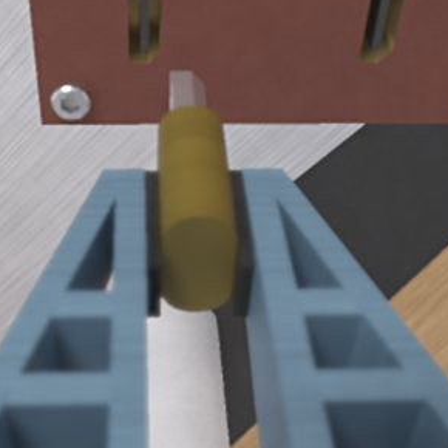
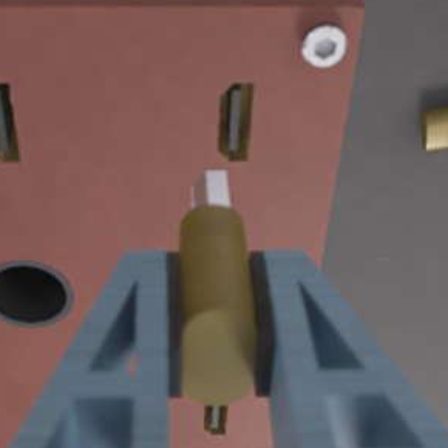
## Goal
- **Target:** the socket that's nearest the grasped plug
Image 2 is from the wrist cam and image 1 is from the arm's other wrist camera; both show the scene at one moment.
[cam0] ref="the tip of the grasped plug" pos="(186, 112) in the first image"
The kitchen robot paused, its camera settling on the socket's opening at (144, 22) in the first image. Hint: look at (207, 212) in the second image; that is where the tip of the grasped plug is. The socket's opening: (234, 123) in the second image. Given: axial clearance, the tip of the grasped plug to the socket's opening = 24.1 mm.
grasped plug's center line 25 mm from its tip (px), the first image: (196, 239)
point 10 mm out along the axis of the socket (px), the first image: (145, 55)
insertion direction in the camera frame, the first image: [-0.02, -0.68, 0.73]
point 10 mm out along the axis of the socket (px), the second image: (239, 159)
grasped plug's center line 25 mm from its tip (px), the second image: (216, 334)
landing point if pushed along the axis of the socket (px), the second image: (201, 119)
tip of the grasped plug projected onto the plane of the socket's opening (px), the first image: (179, 26)

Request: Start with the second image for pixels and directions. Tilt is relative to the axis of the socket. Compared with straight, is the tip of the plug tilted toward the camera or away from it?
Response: The tip is tilted 2° away from the camera.

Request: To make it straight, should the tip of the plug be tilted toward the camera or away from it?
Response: The tip should be tilted 2° toward the camera.

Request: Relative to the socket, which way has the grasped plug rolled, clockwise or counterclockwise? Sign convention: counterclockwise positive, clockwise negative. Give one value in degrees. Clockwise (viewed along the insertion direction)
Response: 0

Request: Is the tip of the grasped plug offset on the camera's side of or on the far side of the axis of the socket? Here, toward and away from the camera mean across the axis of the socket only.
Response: camera's side

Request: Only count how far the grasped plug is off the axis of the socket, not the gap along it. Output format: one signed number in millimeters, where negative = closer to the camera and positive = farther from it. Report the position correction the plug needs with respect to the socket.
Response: 1

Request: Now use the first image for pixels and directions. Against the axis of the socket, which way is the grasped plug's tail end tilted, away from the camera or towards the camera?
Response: away

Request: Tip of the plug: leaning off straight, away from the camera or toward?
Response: Toward
